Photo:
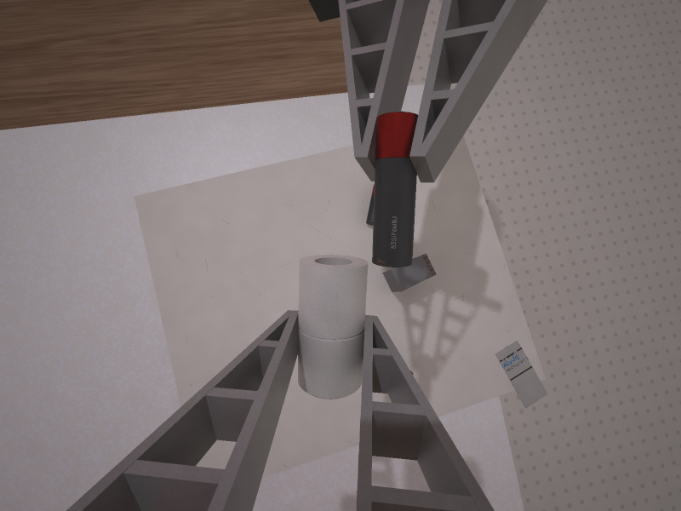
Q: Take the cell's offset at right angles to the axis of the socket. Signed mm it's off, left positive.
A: -22.0 mm
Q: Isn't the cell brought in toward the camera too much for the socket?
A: Yes
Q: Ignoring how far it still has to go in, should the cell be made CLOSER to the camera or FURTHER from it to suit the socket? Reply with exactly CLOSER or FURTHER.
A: FURTHER
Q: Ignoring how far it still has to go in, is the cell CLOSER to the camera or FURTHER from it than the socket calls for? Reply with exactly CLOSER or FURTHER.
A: CLOSER
